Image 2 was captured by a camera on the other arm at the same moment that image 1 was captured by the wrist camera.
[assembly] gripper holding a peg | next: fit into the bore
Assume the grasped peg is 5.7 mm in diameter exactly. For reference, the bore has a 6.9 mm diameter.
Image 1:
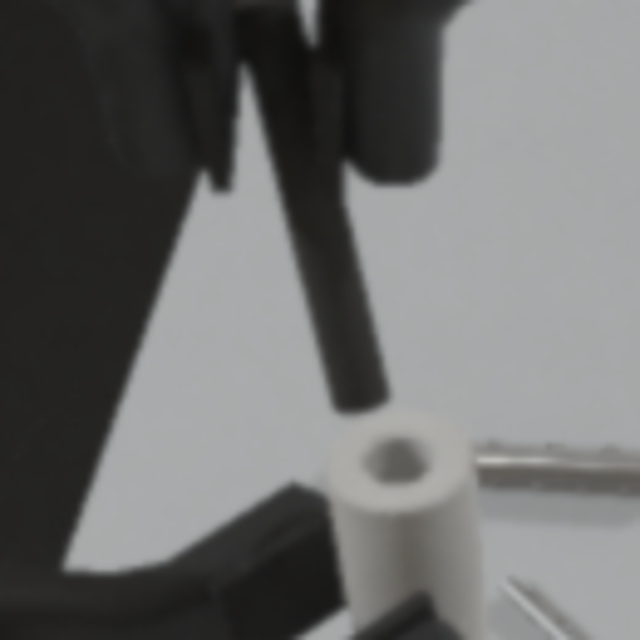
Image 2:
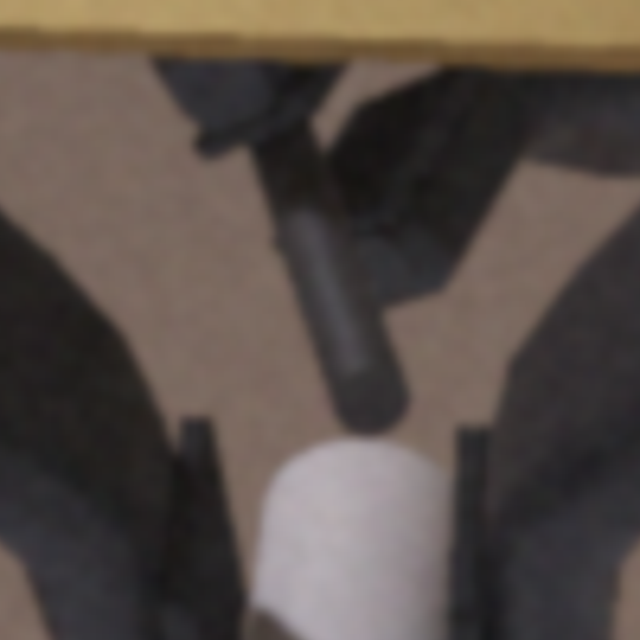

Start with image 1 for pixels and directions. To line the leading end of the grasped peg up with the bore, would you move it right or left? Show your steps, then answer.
Tip at (362, 401), bore at (399, 457)
Gap along the axis ≈ 8.5 mm
Pushed straight in, it lands at (371, 469)
Its miss has a component of 28.9 px left
Scale that way ≈ 10.42 px/mm
Offset = 28.9 / 10.42 = 2.8 mm
Answer: Right

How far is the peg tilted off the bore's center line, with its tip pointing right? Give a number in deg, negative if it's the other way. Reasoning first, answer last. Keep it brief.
Tip at (362, 401)
30 mm back along its center line: (282, 73)
If it were straight, that would be at (319, 104)
The difference has a component of 34.0 px left
At about 12.59 px/mm, that's 34.0 / 12.59 = 2.7 mm
Its tail end leans asin(2.7 / 30) = 5° that way, so its tip points right
Answer: 5

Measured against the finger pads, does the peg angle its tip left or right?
Right

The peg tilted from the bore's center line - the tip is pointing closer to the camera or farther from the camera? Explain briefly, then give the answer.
If it were straight, the peg would be seen about 50° from end-on
It's seen about 66° from end-on
Its tail end leans 66 - 50 = 16° farther from the camera, so its tip points closer to the camera
Answer: Closer

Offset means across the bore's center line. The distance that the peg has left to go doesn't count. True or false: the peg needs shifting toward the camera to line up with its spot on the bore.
False

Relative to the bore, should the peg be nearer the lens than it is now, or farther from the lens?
Farther

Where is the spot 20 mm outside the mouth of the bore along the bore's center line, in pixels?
(378, 287)

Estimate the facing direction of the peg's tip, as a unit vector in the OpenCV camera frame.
[0.19, 0.85, 0.50]

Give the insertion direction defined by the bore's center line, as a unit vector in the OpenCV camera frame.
[0.07, 0.70, 0.71]

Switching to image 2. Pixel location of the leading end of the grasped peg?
(372, 402)

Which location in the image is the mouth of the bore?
(370, 523)

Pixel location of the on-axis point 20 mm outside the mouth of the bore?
(387, 331)

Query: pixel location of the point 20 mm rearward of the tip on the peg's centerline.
(314, 236)

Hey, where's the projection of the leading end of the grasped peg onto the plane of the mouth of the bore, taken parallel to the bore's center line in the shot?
(364, 488)

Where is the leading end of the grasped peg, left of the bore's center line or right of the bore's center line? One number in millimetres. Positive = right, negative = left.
-0.6

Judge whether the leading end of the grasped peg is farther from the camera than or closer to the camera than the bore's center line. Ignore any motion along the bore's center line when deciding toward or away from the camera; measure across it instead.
Closer

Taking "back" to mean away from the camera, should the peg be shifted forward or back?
back
